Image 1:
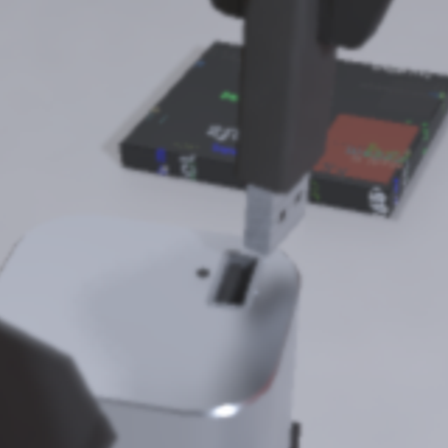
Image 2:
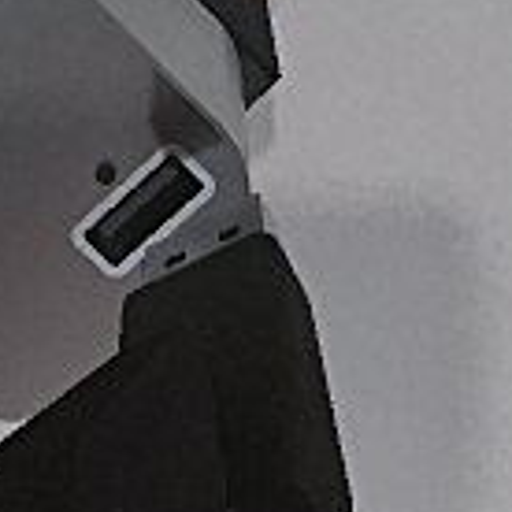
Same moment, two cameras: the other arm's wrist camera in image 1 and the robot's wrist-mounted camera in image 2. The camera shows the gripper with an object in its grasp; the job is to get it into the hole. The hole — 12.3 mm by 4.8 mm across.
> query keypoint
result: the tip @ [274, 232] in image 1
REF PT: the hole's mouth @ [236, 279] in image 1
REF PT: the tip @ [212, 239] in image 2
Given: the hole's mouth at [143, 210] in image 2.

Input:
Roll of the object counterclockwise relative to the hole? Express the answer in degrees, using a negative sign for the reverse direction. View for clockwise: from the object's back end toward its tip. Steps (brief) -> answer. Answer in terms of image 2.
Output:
Across its tip, its midline runs from [154, 267] to [270, 210]
Matched to the hole, that would run from [165, 281] to [259, 196]
So it's rolled about 17° clockwise
Answer: -17

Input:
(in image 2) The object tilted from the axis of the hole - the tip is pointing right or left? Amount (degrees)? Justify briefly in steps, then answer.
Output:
Tip at [212, 239]
30 mm back along its center line: [224, 432]
If it were straight, that would be at [213, 424]
The difference has a component of 12.0 px right
At about 14.61 px/mm, that's 12.0 / 14.61 = 0.8 mm
Its back end leans asin(0.8 / 30) = 2° that way, so its tip points left
Answer: Left, 2 degrees

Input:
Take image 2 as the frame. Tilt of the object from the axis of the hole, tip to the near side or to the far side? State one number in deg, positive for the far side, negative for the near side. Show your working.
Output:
If it were straight, the object would be seen about 24° from end-on
It's seen about 25° from end-on
Its back end leans 25 - 24 = 1° to the far side, so its tip points to the near side
Answer: -1

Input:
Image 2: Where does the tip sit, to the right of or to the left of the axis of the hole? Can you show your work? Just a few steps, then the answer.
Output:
Tip at [212, 239], hole at [143, 210]
Gap along the axis ≈ 6.2 mm
Pushed straight in, it lands at [212, 212]
Its miss has a component of 68.8 px right
Scale that way ≈ 10.33 px/mm
Offset = 68.8 / 10.33 = 6.7 mm
Answer: Right
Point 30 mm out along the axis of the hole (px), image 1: [240, 107]
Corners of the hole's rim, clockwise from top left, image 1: [229, 252], [259, 257], [243, 307], [211, 302]
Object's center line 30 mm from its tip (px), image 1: [290, 53]
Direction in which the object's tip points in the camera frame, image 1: [-0.09, 0.75, 0.66]
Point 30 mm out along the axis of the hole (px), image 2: [121, 374]
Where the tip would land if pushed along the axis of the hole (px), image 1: [272, 264]
